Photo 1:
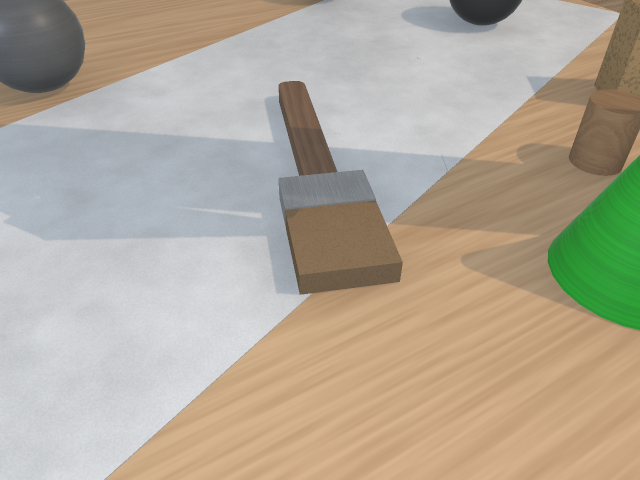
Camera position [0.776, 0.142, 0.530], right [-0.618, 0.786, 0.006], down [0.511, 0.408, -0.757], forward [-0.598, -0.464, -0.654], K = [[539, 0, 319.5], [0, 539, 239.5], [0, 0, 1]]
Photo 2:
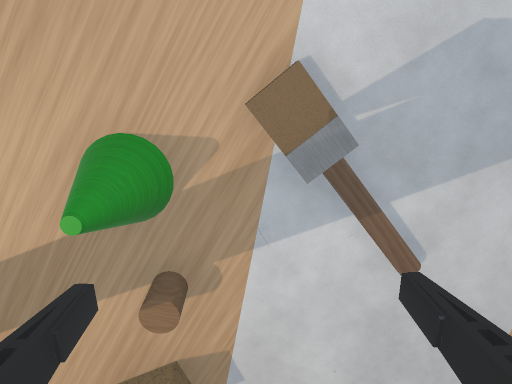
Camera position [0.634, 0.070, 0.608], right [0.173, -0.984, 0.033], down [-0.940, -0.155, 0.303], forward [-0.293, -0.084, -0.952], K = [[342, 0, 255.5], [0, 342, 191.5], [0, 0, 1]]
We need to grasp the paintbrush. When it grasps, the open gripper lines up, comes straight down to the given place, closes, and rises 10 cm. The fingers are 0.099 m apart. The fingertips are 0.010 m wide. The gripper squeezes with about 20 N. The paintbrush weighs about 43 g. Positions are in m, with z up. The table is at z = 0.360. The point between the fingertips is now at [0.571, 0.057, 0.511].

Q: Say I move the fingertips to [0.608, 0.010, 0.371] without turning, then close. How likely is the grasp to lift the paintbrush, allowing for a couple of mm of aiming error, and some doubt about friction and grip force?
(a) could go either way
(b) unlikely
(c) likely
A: a
